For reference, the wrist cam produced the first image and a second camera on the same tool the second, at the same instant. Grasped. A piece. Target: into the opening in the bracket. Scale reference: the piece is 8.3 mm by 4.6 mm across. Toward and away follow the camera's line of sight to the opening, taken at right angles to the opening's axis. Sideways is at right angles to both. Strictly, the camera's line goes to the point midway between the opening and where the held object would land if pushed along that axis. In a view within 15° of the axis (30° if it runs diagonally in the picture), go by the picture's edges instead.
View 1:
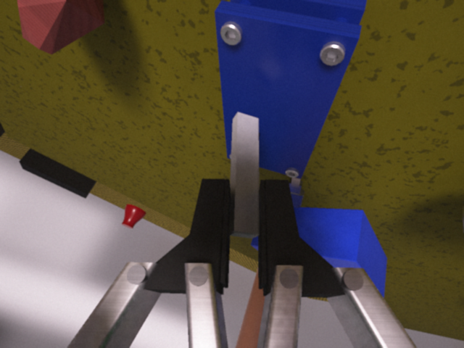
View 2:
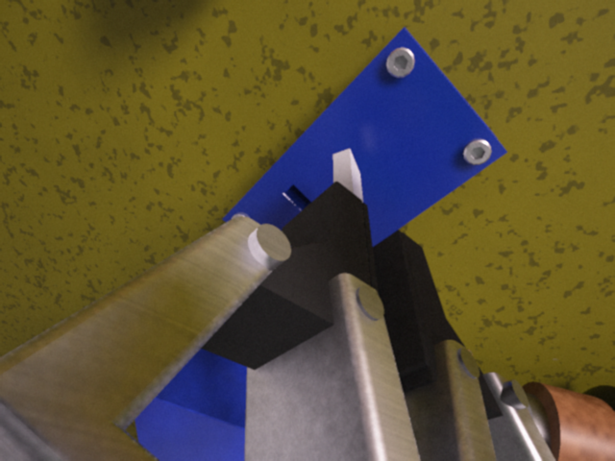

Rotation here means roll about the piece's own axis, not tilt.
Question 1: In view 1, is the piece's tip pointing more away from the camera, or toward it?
away
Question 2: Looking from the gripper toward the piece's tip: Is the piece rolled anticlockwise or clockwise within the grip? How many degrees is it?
25° clockwise
